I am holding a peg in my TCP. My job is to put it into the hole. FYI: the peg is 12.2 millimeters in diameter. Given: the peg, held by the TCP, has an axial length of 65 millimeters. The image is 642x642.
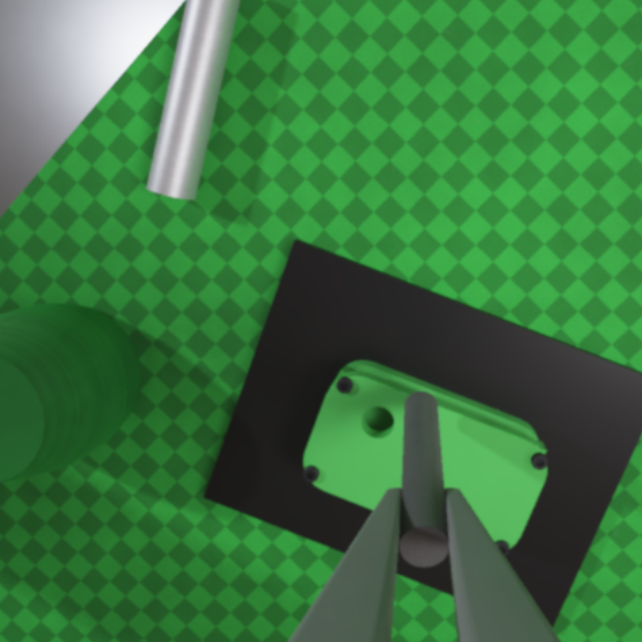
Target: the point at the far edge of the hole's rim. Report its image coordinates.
(374, 438)

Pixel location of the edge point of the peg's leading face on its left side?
(404, 403)

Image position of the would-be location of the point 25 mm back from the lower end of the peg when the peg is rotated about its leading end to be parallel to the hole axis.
(417, 436)

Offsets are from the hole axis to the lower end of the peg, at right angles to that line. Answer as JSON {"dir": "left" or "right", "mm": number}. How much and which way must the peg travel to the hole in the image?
{"dir": "left", "mm": 15}

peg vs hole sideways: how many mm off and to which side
15 mm, right

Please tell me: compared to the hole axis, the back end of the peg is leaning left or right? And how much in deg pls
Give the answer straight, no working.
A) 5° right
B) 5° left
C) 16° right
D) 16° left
A

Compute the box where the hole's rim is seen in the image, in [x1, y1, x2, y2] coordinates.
[361, 406, 394, 438]

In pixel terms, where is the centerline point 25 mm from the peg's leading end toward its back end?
(422, 447)

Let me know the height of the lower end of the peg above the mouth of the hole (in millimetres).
13 mm

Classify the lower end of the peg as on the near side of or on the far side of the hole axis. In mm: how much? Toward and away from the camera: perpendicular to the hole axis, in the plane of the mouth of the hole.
near side, 15 mm

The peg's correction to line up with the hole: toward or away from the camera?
Away

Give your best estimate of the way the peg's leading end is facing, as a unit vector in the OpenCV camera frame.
[-0.01, -0.26, 0.97]

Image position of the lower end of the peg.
(421, 406)

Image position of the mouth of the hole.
(377, 422)

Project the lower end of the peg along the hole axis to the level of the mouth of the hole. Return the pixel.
(422, 393)

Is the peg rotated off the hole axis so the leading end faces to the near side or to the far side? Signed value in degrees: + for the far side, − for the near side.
-8
